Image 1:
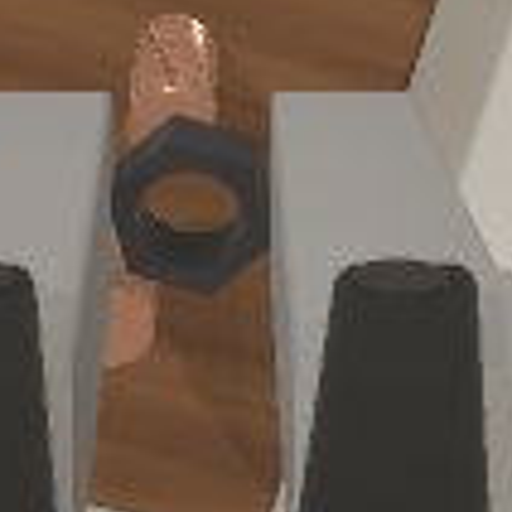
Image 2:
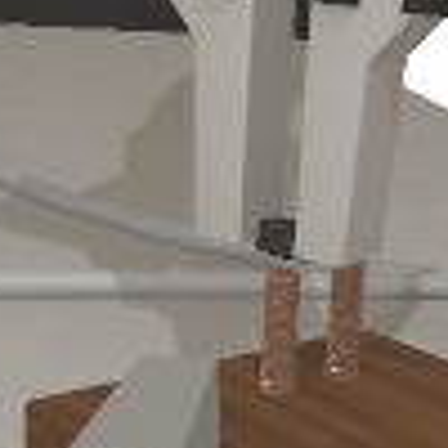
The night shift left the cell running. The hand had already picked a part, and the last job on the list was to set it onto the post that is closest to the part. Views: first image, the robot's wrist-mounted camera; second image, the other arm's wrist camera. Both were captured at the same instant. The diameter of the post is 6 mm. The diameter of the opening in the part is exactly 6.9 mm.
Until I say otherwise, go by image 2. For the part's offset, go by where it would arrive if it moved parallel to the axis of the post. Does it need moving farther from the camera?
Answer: No.

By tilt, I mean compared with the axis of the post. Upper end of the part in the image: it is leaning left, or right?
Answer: right
